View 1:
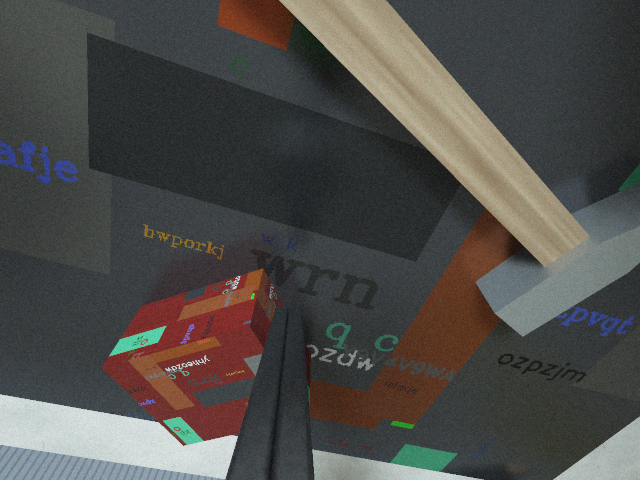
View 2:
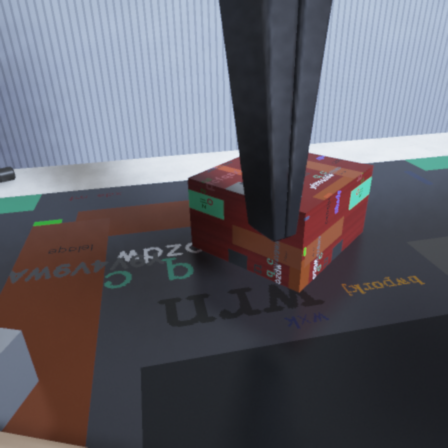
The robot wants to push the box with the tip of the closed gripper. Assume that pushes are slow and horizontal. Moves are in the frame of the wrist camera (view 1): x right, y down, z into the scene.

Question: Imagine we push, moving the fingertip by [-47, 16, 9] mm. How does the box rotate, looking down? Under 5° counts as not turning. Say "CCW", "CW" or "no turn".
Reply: CCW
